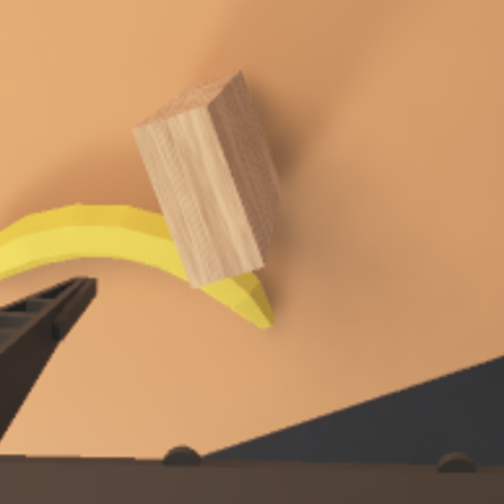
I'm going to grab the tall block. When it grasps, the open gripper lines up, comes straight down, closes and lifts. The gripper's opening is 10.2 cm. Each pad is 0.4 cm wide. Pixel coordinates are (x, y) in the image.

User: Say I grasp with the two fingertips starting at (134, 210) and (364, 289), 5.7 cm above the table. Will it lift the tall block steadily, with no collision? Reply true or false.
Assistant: false
